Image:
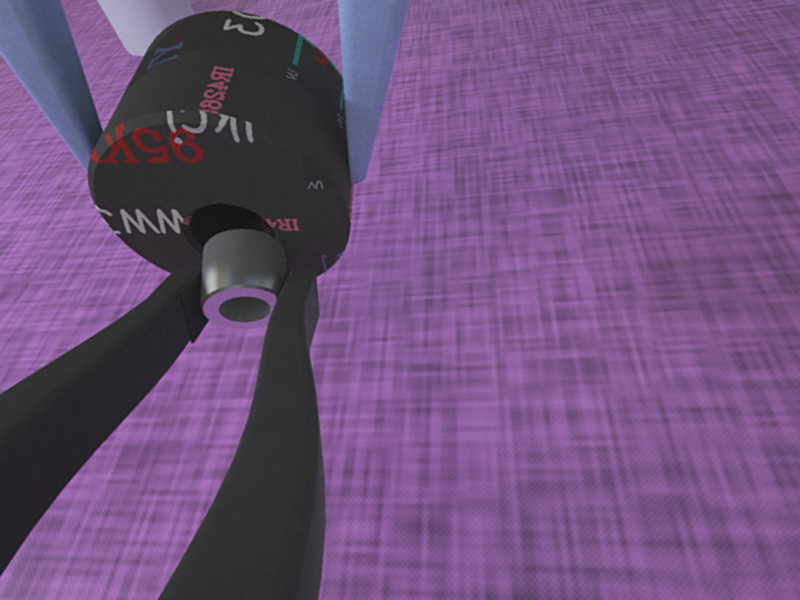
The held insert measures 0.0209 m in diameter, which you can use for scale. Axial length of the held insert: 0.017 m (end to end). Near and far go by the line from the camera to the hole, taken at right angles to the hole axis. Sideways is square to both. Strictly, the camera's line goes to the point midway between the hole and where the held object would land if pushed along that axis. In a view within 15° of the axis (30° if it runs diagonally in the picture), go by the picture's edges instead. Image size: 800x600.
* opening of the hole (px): (232, 237)
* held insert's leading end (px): (245, 254)
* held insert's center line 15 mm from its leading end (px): (245, 301)
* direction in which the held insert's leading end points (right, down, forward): [-0.16, -0.84, 0.51]
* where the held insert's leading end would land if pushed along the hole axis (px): (246, 247)

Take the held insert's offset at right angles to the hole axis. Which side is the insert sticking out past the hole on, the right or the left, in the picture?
right

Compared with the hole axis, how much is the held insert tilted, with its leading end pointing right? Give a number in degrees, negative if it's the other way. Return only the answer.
-10

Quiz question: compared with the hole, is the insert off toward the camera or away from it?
Away from it
